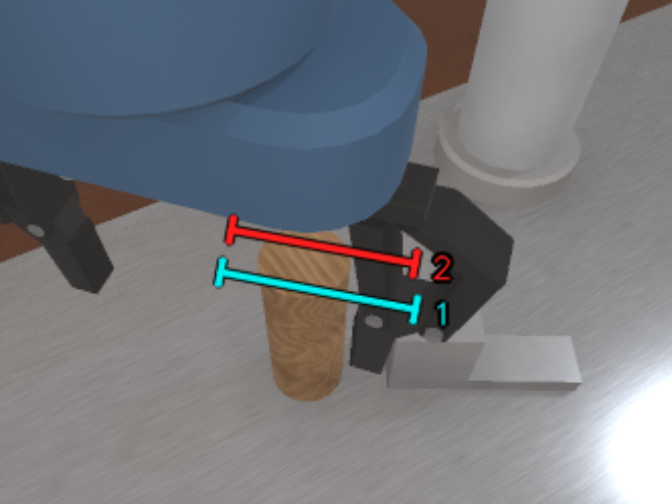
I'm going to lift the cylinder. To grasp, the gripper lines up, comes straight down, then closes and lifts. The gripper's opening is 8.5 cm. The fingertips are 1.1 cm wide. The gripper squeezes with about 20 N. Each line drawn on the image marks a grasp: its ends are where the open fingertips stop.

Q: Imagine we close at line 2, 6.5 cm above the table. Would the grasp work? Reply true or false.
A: false
